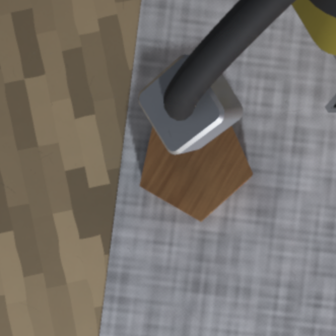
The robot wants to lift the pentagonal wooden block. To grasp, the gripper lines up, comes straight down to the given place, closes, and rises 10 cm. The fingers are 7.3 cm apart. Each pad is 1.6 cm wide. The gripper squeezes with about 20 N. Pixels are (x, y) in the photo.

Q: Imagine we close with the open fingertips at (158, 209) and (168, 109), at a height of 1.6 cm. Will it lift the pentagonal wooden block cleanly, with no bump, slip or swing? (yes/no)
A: yes
